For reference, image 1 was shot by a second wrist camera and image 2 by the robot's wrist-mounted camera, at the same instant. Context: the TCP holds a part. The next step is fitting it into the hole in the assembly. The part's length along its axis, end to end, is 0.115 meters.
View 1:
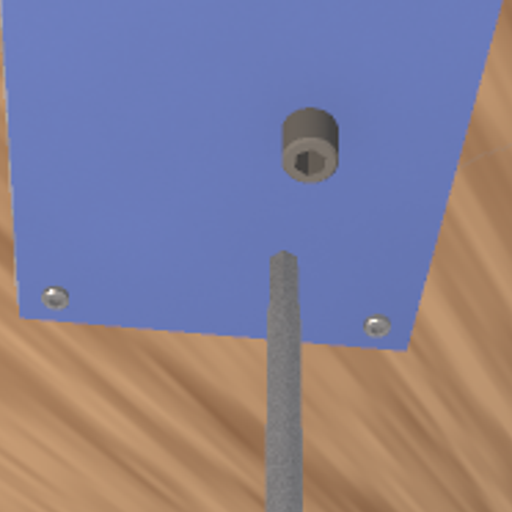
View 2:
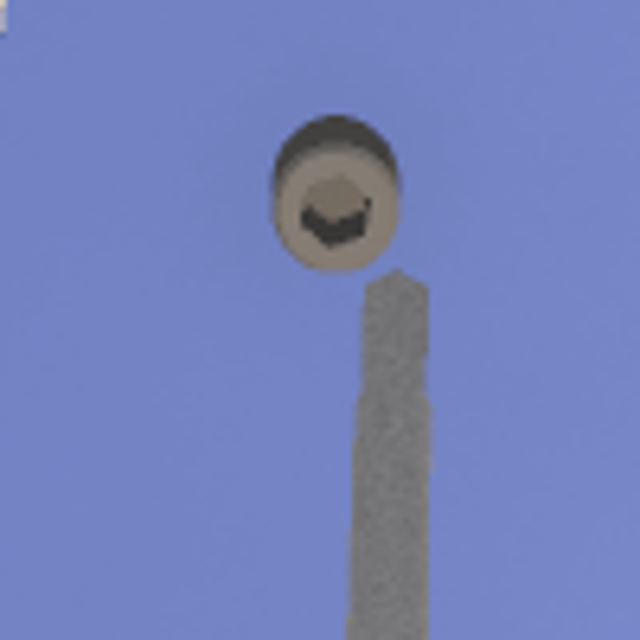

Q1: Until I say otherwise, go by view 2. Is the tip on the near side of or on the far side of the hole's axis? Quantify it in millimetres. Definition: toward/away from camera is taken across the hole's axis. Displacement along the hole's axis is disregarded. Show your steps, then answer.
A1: View 2: tip at [395, 299], hole at [335, 211]
View 1: tip at [284, 263], hole at [310, 162]
Let g be the gap along the axis, d the offset away from view 2's camera, and s the offset to the right in view 2
s ≈ 3.2 mm
In view 2 it looks 4.3 mm out along the axis: 0.3 g + 0.95 d - 0.02 s = 4.3
In view 1 it looks 11.4 mm out along the axis: 0.67 g - 0.74 d + 0.04 s = 11.4
Solving: g = 16.2 mm, d = -0.5 mm
Answer: near side, 0.5 mm

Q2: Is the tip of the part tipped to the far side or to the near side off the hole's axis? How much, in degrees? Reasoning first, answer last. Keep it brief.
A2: Tip at [395, 299]
20 mm back along its center line: [390, 528]
If it were straight, that would be at [399, 441]
The difference has a component of 91.9 px to the far side
At about 19.71 px/mm, that's 91.9 / 19.71 = 4.7 mm
Its tail end leans asin(4.7 / 20) = 14° that way, so its tip points to the near side
Answer: near side, 14°
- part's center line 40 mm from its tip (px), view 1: [284, 474]
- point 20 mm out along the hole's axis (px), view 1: [310, 281]
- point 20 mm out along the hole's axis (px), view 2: [333, 334]
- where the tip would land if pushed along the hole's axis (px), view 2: [393, 201]
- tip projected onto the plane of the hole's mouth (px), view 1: [284, 167]
